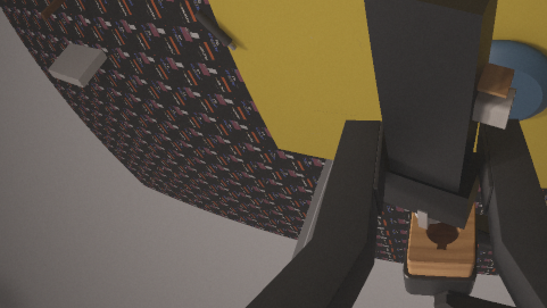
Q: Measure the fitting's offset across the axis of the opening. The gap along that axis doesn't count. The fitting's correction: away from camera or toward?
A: Toward the camera.
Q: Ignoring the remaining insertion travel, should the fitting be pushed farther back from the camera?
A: No.
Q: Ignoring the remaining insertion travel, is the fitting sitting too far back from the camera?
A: Yes.
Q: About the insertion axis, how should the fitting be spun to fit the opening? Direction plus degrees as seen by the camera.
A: CCW 17.1°
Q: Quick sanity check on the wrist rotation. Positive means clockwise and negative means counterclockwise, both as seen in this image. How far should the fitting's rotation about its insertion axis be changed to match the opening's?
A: -17.1°
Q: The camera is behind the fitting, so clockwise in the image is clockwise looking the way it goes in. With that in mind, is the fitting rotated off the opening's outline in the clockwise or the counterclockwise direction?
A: It's rotated off in the clockwise direction.
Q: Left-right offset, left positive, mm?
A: 3.2 mm
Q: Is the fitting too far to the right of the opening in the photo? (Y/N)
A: N
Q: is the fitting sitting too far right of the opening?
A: no
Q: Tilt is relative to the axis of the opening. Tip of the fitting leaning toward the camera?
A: No
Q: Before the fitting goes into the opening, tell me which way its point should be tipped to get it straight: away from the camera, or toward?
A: Toward
